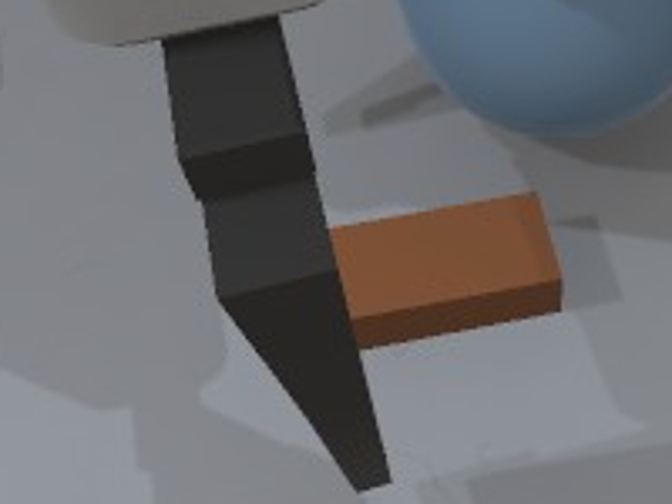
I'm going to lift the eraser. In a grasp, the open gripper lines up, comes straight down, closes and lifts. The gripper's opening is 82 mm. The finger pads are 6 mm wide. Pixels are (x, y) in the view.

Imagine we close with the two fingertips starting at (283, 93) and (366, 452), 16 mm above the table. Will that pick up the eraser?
No
